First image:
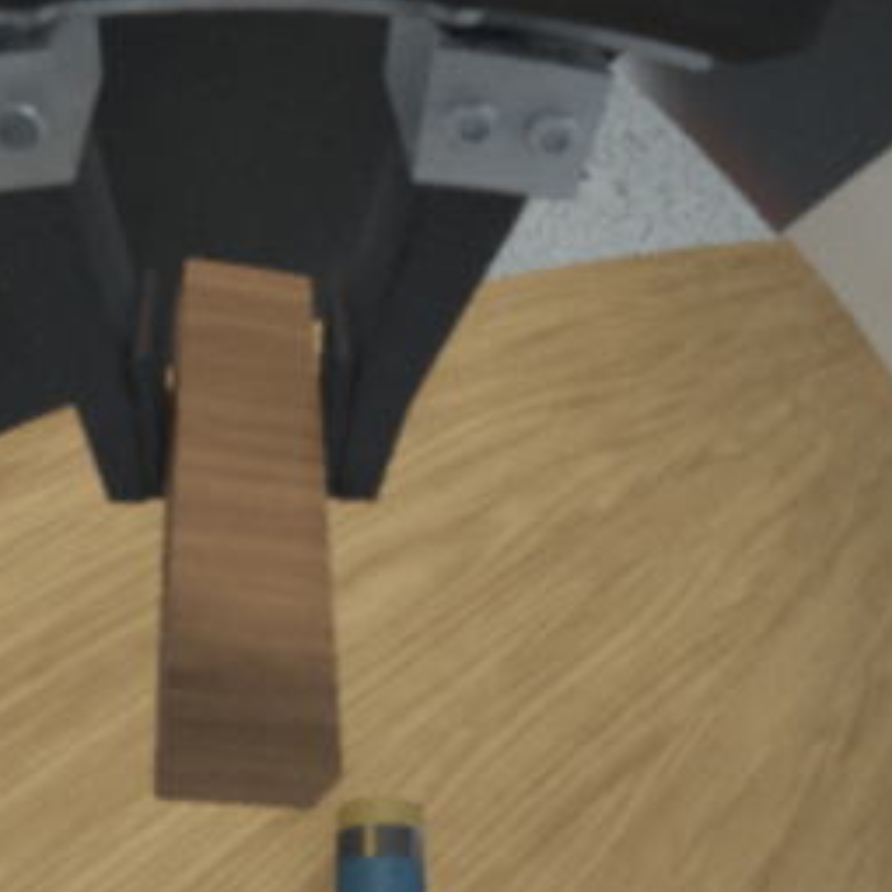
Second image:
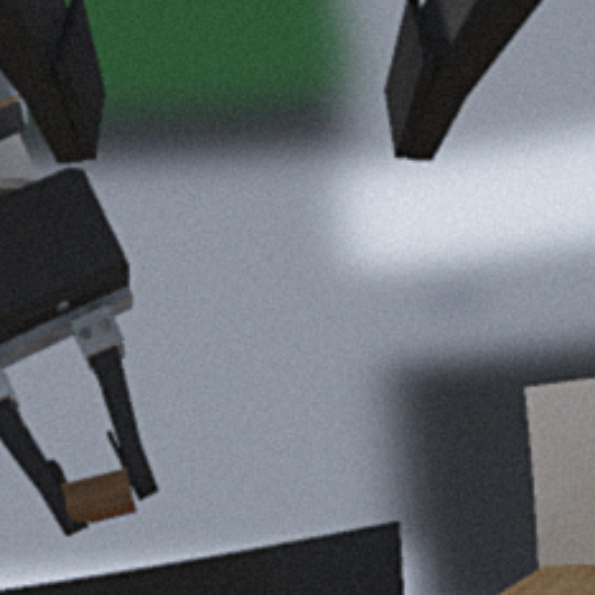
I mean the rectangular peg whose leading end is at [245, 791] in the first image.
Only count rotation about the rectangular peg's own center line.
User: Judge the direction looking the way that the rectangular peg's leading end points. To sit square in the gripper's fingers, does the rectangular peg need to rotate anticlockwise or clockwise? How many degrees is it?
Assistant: clockwise, 12 deg
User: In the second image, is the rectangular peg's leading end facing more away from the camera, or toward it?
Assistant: toward
